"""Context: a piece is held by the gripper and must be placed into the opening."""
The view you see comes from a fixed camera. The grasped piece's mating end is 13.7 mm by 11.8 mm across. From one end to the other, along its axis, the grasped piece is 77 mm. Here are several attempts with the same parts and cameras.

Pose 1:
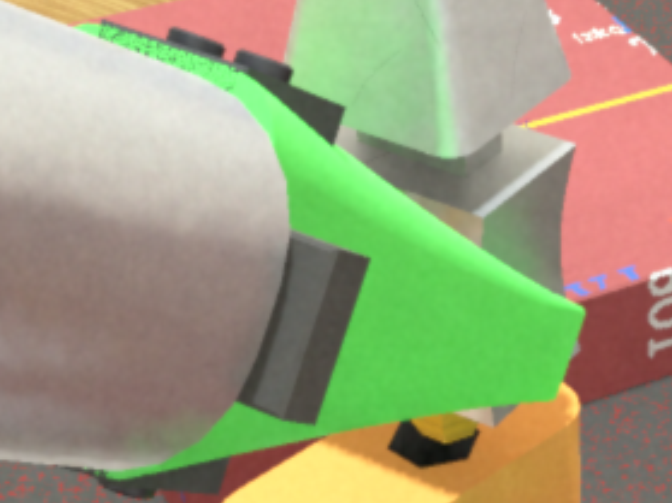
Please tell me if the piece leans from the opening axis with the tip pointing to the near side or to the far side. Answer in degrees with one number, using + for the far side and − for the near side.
0

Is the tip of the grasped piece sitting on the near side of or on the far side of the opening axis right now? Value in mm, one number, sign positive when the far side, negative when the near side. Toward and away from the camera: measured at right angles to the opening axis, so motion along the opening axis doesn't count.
-0.4

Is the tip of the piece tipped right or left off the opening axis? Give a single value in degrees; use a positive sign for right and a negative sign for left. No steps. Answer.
0
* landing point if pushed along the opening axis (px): (449, 440)

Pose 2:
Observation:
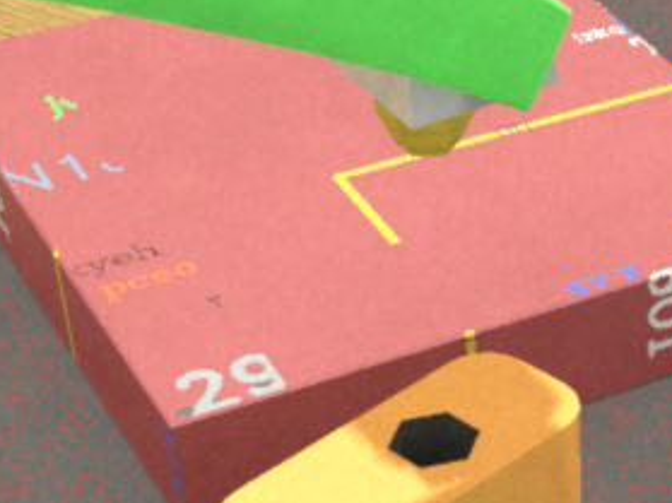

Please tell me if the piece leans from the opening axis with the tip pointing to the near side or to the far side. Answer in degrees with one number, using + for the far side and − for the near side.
0

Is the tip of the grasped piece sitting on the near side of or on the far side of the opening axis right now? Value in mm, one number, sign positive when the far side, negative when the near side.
1.9

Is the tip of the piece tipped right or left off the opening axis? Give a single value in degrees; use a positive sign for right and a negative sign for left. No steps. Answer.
0
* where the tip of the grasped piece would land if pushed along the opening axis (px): (447, 431)

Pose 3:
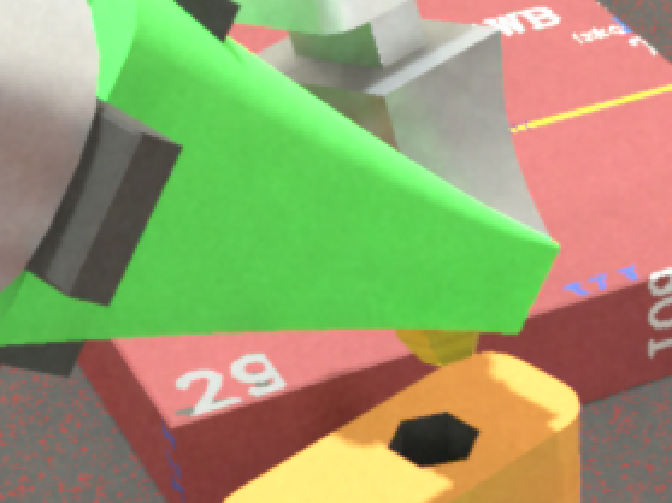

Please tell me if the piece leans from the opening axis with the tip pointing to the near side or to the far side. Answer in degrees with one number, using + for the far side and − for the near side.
-8

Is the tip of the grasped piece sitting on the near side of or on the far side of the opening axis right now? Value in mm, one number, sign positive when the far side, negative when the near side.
3.0

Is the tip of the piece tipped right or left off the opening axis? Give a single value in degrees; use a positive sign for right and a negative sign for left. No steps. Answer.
11
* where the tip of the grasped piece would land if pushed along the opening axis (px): (455, 426)

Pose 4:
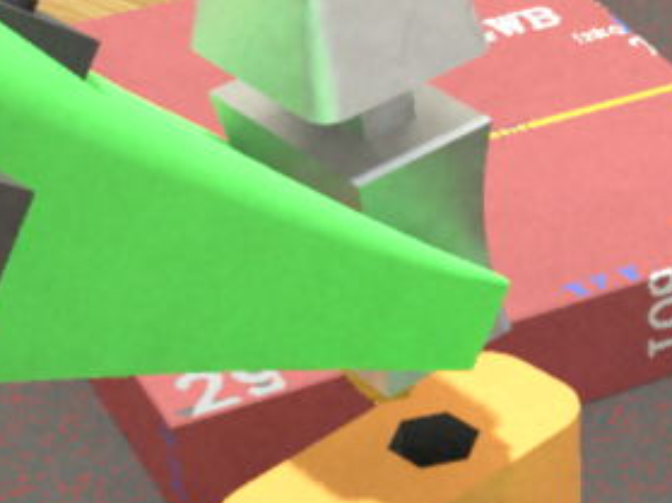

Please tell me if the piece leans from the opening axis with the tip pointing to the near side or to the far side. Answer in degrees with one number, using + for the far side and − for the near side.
2

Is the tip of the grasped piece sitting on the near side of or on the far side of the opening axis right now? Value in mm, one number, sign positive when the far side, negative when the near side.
1.5

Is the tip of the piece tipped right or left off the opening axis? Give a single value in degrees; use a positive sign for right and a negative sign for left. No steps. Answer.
2
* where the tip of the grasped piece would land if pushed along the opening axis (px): (393, 436)

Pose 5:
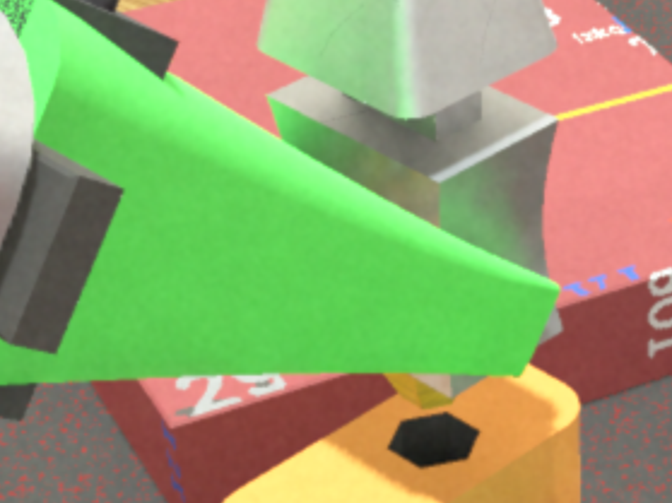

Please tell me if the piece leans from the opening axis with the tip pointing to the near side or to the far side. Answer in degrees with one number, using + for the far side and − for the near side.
0

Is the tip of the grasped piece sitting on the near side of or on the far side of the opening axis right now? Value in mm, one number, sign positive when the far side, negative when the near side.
-0.1

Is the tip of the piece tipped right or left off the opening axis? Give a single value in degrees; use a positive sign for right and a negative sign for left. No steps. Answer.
0
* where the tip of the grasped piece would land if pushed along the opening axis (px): (434, 440)

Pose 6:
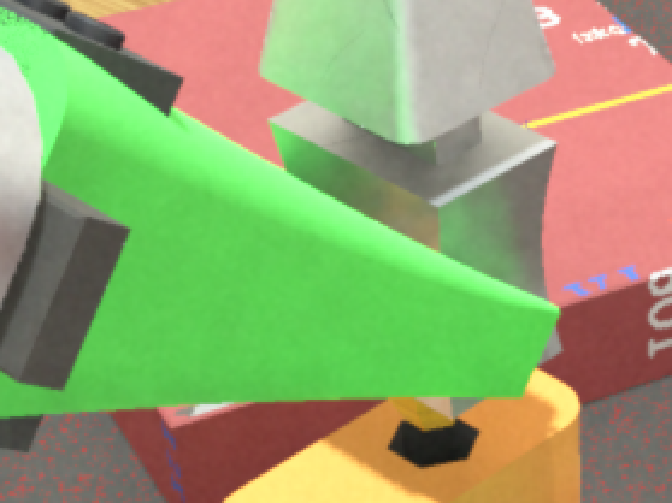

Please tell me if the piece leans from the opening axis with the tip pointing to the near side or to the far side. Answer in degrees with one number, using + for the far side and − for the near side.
0

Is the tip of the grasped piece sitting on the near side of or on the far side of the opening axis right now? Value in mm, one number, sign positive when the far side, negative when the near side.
0.0

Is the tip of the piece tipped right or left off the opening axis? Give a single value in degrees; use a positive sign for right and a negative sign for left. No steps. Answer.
0
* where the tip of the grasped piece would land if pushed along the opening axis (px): (434, 439)
